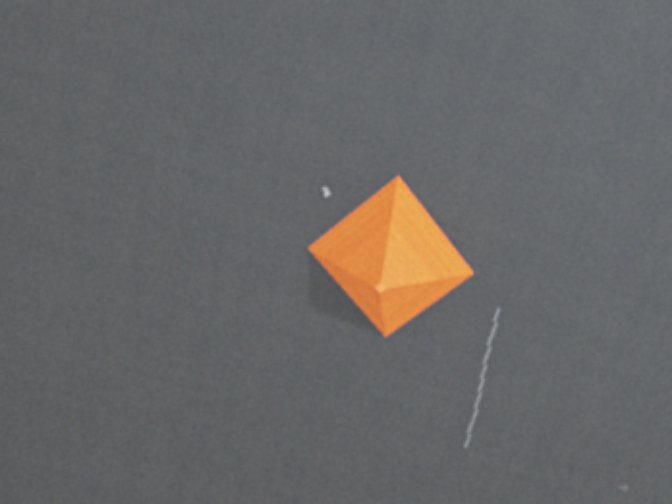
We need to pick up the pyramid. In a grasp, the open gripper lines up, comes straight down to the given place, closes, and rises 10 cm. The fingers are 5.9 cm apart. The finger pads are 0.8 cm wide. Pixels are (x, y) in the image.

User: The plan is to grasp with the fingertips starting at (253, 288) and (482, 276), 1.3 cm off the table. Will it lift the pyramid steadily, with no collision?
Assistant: No.
